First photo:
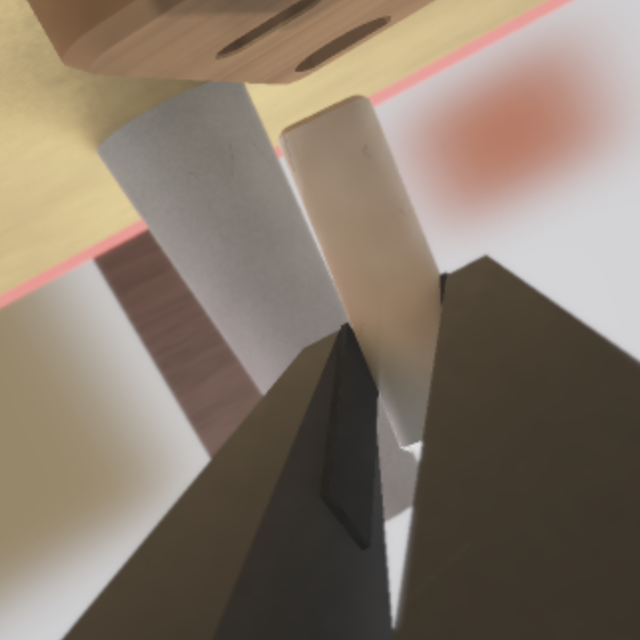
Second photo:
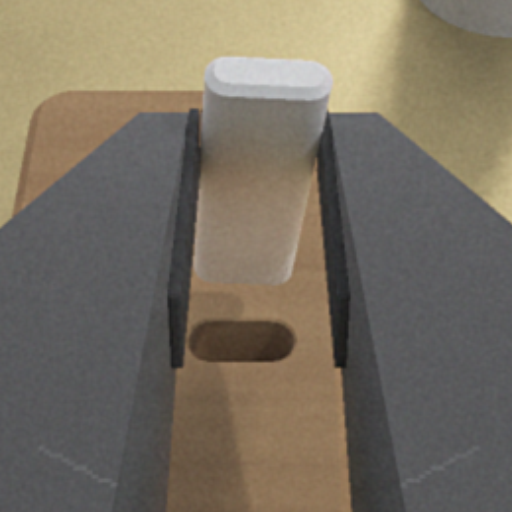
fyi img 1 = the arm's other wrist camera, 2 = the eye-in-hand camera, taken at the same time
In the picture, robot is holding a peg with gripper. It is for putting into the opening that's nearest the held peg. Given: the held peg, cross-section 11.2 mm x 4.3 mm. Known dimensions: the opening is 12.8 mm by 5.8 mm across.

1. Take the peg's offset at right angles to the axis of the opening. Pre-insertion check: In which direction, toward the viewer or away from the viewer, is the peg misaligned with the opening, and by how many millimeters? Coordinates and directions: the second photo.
Away from the viewer, 3.0 mm
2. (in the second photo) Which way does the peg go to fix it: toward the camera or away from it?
Toward the camera, 3.0 mm.
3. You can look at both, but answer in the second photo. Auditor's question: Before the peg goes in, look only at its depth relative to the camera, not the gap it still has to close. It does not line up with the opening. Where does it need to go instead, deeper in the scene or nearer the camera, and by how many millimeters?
Nearer the camera, 3.0 mm
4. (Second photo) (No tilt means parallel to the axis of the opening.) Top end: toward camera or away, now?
toward
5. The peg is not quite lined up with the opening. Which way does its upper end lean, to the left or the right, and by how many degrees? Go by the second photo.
To the right, 4°
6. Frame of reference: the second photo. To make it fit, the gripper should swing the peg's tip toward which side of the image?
Right
